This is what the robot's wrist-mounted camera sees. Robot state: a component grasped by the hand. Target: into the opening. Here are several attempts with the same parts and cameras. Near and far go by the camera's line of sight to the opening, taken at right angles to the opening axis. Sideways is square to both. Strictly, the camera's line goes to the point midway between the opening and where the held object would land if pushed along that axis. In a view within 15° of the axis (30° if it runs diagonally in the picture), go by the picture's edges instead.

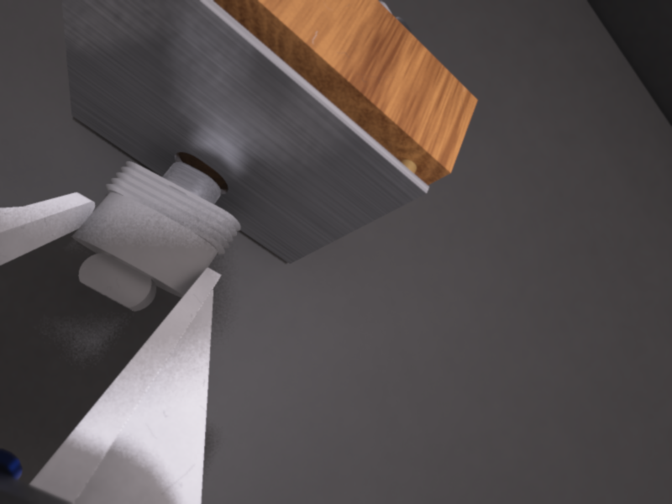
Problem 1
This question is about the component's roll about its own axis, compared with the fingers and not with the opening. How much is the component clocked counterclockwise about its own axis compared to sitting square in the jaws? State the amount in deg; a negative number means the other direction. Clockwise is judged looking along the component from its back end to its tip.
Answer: 12
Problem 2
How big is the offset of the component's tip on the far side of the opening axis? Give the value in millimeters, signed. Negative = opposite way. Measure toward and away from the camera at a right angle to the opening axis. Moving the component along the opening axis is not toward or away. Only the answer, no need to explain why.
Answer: -3.3
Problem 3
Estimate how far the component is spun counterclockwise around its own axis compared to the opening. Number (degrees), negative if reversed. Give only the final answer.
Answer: 20
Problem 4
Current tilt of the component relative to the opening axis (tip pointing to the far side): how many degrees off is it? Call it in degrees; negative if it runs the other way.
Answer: -5

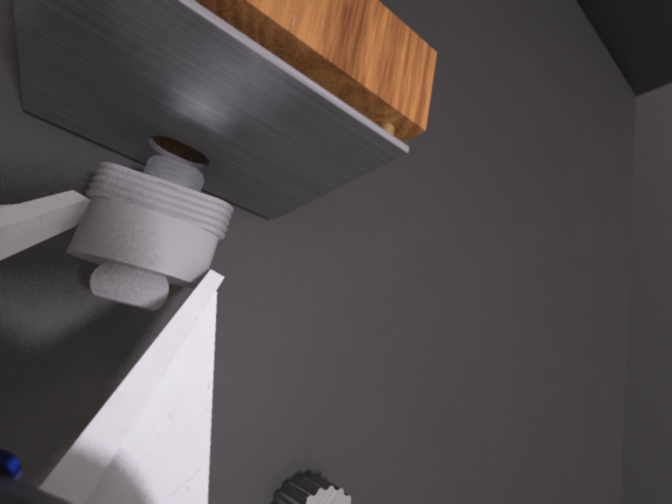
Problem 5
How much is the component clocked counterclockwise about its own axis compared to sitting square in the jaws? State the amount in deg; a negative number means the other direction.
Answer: -1
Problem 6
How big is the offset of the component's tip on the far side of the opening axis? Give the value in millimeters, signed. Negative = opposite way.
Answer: -6.3
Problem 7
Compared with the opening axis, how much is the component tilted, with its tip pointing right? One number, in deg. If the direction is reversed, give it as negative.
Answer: 0
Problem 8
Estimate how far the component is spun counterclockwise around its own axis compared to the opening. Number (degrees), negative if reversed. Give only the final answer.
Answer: 14
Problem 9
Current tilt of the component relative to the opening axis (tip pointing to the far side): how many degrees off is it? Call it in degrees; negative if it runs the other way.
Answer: 0
